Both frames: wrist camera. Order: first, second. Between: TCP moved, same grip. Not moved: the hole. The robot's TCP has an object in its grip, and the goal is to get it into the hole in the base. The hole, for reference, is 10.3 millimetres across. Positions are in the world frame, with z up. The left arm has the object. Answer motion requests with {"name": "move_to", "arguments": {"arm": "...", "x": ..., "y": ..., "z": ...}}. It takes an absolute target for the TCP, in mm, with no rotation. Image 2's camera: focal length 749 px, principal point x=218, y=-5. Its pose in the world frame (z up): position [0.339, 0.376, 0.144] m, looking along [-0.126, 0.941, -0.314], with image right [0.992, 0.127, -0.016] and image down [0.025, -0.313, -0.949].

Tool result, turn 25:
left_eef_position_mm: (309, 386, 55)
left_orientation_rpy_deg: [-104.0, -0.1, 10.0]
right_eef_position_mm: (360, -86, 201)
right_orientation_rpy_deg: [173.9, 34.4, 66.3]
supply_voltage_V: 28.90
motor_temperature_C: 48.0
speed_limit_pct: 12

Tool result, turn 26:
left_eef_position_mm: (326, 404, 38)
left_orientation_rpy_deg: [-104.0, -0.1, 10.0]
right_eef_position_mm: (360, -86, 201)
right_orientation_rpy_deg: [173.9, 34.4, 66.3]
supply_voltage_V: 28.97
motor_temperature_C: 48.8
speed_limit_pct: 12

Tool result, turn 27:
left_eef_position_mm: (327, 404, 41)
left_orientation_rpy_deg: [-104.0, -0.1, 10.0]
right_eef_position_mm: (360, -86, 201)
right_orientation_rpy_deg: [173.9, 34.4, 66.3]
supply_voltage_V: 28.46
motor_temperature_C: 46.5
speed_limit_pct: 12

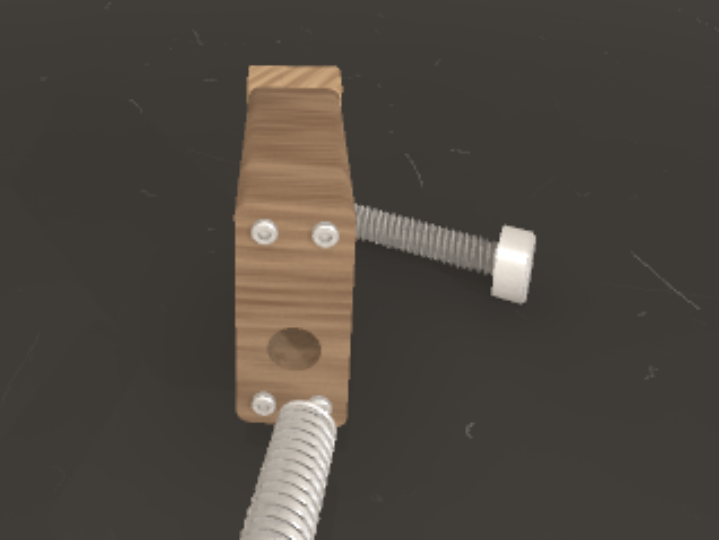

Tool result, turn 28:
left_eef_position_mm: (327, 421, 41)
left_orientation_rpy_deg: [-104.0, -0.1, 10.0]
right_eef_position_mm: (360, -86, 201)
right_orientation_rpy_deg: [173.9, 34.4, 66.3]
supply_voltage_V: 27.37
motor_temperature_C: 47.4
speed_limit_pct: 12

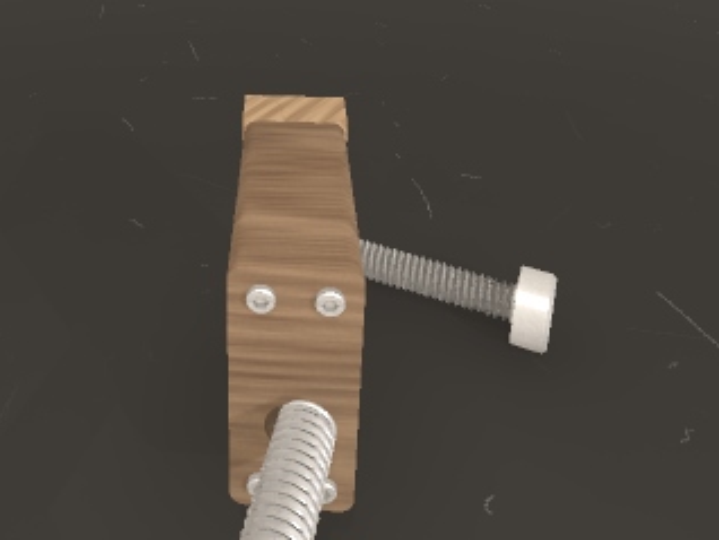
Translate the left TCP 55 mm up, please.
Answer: {"name": "move_to", "arguments": {"arm": "left", "x": 327, "y": 421, "z": 96}}

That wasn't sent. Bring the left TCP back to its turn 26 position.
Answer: {"name": "move_to", "arguments": {"arm": "left", "x": 326, "y": 404, "z": 38}}
